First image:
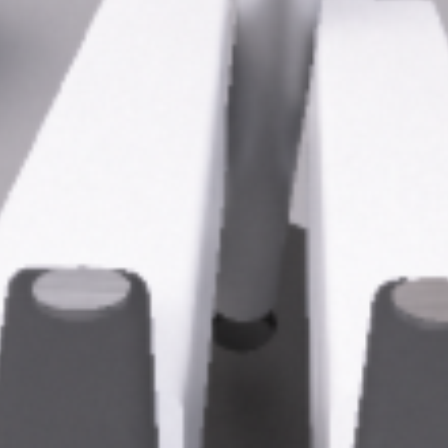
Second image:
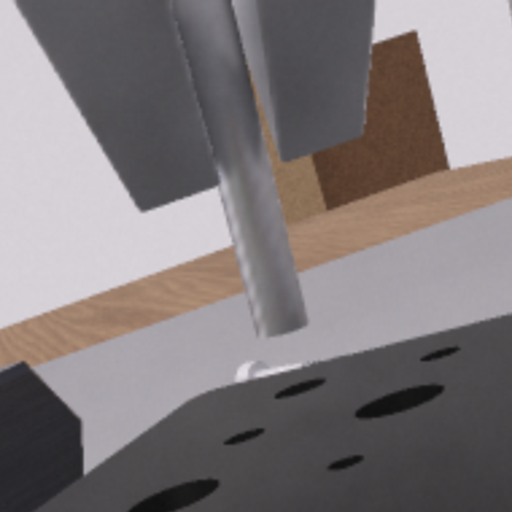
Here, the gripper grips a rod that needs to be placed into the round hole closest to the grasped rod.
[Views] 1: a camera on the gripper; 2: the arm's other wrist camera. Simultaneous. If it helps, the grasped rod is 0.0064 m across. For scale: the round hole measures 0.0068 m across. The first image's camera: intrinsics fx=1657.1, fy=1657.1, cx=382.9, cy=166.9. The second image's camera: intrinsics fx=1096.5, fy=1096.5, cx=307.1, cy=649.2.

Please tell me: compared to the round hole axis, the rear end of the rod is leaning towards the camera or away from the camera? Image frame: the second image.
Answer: Towards
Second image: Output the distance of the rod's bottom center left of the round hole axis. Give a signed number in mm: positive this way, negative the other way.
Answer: -0.2
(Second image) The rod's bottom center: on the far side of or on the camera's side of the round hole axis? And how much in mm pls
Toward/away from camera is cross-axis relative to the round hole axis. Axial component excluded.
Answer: Camera's side, 2.1 mm
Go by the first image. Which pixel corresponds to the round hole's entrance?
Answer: (241, 323)
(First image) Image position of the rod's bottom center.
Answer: (242, 293)
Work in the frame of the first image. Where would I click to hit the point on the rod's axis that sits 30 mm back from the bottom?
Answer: (270, 72)
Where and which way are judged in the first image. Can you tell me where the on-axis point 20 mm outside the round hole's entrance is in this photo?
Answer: (244, 188)
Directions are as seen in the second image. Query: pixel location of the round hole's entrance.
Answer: (300, 388)
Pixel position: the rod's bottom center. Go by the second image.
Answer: (283, 329)
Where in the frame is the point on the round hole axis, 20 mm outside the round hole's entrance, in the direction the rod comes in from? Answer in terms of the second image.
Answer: (247, 222)
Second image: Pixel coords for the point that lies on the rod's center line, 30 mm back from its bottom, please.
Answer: (213, 51)
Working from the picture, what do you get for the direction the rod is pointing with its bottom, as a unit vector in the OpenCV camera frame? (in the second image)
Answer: [0.24, 0.87, 0.42]
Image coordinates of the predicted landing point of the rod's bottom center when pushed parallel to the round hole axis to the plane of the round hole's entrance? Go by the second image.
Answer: (302, 390)
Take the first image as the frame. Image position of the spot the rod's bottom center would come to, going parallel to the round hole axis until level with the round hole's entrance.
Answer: (241, 341)
